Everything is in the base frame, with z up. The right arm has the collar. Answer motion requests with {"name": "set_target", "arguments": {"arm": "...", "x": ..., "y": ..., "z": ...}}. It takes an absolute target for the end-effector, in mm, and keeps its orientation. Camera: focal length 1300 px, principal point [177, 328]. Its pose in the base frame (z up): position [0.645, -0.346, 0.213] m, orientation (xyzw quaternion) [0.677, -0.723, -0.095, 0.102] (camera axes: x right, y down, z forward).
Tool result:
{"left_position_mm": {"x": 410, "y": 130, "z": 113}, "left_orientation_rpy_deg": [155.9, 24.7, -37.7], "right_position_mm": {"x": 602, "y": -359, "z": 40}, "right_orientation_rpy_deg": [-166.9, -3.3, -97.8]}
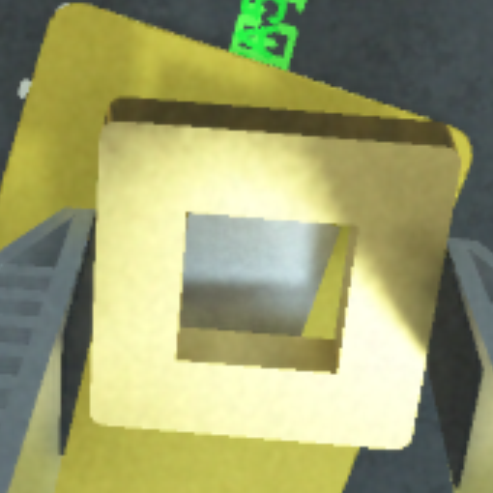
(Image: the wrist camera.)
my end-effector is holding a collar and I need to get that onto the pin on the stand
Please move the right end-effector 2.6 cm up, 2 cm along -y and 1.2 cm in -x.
{"name": "set_target", "arguments": {"arm": "right", "x": 590, "y": -379, "z": 66}}
